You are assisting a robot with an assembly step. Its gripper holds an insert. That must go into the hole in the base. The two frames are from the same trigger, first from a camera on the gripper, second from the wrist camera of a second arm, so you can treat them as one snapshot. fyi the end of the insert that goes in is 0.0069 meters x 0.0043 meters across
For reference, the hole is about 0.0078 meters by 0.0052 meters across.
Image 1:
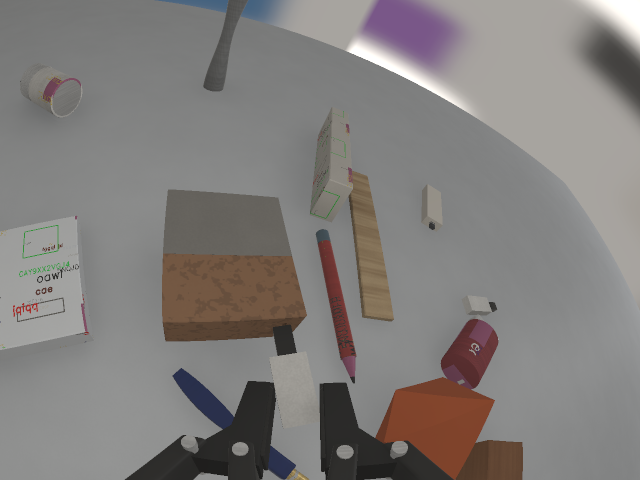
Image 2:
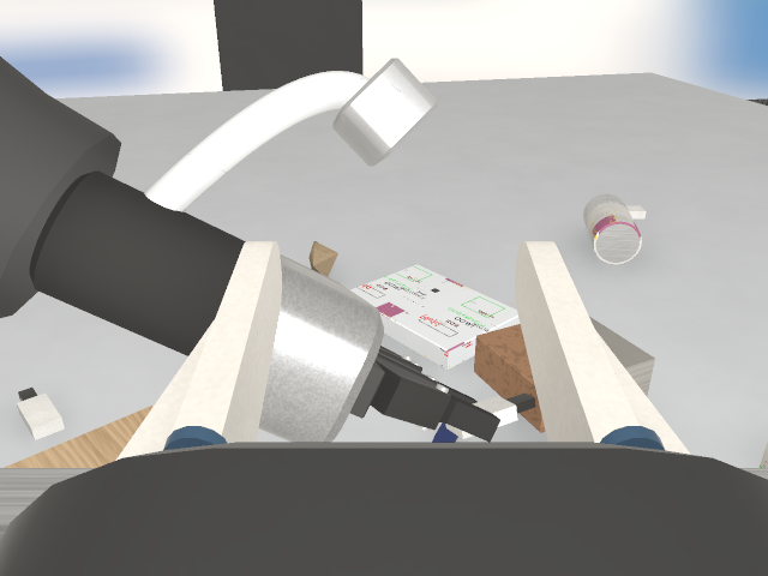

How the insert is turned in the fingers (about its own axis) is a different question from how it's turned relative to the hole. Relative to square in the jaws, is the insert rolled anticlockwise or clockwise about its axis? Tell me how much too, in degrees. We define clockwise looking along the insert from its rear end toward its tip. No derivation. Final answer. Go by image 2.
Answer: 6° clockwise
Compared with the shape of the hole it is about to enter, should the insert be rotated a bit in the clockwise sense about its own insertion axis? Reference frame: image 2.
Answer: Yes
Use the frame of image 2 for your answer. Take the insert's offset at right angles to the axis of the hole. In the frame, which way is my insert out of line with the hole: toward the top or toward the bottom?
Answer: bottom
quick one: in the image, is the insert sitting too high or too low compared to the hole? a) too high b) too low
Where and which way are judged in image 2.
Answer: b
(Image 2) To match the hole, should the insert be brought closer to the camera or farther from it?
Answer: Farther
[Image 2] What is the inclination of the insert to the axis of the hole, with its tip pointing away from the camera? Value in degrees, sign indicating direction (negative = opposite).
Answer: -2
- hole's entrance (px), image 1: [275, 326]
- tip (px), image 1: [281, 327]
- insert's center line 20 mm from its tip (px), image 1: [291, 378]
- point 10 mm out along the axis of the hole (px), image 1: [280, 351]
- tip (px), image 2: [530, 399]
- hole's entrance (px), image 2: [528, 396]
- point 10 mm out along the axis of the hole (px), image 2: [508, 402]
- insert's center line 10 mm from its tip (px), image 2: [510, 406]
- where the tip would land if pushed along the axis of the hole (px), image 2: [531, 399]
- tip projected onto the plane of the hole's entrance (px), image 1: [281, 325]
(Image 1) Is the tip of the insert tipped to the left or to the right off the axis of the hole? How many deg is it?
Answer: 1° right
